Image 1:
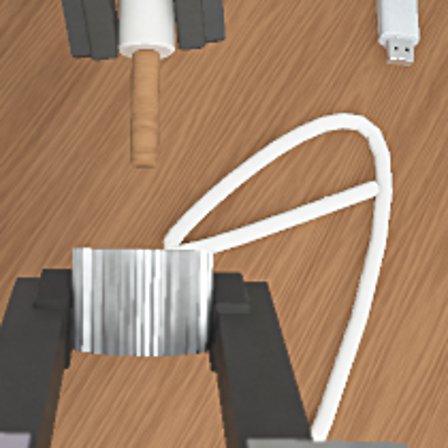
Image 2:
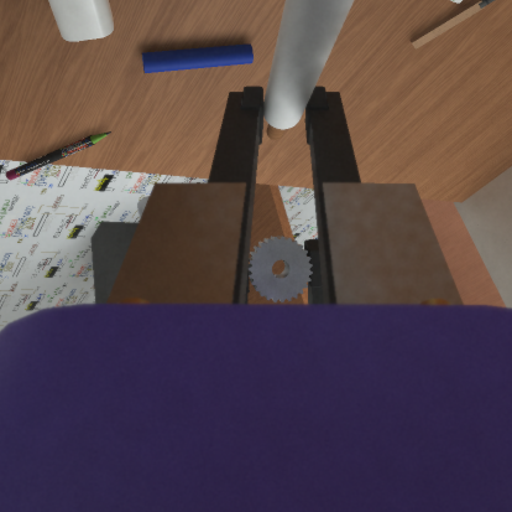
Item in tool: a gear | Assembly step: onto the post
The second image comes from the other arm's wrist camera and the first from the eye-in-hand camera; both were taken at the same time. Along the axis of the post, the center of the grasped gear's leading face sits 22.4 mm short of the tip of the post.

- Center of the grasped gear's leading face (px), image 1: [142, 249]
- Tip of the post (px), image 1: [143, 166]
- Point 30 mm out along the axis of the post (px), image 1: [140, 305]
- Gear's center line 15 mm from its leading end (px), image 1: [141, 338]
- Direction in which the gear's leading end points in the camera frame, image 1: [0.02, -0.99, -0.10]
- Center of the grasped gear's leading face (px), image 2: [280, 269]
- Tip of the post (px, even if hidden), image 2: [275, 132]
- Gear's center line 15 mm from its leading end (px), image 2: [277, 266]
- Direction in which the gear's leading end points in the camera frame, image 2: [0.10, -0.18, -0.98]
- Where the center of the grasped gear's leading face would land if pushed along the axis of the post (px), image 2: [287, 266]
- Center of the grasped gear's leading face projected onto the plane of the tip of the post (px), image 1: [145, 116]
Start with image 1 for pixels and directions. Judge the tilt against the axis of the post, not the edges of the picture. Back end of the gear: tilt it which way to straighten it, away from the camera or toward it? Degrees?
Toward the camera, 6.0°
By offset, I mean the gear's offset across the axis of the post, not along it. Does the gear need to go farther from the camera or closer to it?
Farther from the camera, by 45.9 mm.
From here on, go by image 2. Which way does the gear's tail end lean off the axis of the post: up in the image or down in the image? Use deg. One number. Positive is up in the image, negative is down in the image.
6.0
